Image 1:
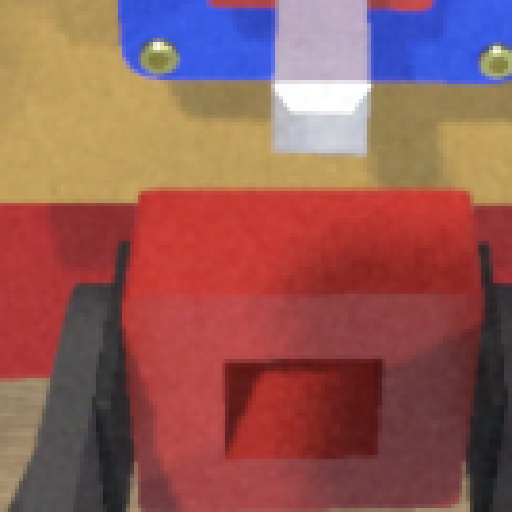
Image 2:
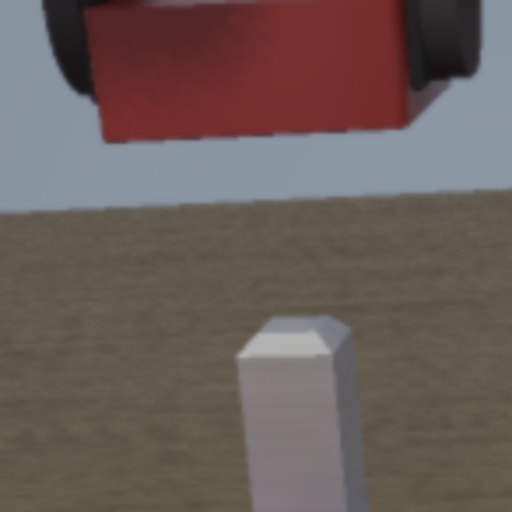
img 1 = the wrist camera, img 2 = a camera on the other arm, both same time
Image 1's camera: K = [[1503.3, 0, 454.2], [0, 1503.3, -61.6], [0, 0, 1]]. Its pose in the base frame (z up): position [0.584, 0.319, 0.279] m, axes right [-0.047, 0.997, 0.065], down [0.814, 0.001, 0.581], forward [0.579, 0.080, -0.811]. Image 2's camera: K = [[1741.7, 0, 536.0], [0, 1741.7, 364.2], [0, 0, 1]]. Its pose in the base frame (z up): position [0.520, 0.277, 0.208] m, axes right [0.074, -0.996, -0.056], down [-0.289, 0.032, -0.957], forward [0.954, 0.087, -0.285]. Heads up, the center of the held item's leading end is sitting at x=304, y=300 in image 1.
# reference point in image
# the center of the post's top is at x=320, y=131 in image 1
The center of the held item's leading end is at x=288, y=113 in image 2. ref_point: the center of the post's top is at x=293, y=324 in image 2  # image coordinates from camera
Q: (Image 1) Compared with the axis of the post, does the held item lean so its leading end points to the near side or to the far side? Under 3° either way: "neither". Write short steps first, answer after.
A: If it were straight, the held item would be seen about 49° from end-on
It's seen about 49° from end-on
Its rear end leans 49 - 49 = 0°
=> neither
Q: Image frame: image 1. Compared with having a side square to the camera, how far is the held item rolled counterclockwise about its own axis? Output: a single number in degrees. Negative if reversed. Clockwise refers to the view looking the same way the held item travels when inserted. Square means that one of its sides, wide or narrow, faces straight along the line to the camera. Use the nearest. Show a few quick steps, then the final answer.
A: Across its leading end, its midline runs from x=144, y=301 to x=461, y=298
Square to the camera, that would run from x=144, y=301 to x=461, y=298
So it's rolled about 0°
=> 0
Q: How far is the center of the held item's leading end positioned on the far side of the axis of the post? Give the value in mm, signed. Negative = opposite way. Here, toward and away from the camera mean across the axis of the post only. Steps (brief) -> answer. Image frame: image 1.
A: Image 1: leading end at x=304, y=300, post at x=320, y=131
Image 2: leading end at x=288, y=113, post at x=293, y=324
Let g be the gap along the axis, d the offset away from image 1's camera, and s the offset to the right in image 1
s ≈ -1.3 mm
In image 1 it looks 15.7 mm out along the axis: 0.68 g + 0.73 d = 15.7
In image 2 it looks 21.5 mm out along the axis: 0.97 g + 0.25 d + 0.06 s = 21.5
Solving: g = 22.0 mm, d = 1.0 mm
=> 1.0
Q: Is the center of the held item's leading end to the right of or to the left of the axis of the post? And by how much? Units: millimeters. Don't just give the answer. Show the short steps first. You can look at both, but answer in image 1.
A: Leading end at x=304, y=300, post at x=320, y=131
Gap along the axis ≈ 22.0 mm
Pushed straight on, it lands at x=307, y=139
Its miss has a component of 12.7 px left
Scale that way ≈ 9.47 px/mm
Offset = 12.7 / 9.47 = 1.3 mm
=> 1.3 mm left
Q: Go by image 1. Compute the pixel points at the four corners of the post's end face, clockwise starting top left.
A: x=291, y=109, x=350, y=110, x=349, y=153, x=290, y=152
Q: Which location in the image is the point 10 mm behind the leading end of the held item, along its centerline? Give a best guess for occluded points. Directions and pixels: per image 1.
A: x=303, y=387
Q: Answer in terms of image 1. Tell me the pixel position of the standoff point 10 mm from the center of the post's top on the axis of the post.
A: x=319, y=199
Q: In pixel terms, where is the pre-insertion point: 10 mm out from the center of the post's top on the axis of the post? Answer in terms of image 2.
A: x=284, y=231
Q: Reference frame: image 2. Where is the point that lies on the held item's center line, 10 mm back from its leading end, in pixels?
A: x=278, y=13
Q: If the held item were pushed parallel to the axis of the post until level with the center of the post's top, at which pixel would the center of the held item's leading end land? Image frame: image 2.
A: x=308, y=321
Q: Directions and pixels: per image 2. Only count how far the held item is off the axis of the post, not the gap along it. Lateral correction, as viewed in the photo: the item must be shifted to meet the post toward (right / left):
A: Left
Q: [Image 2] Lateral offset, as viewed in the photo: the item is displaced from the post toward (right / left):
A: Right
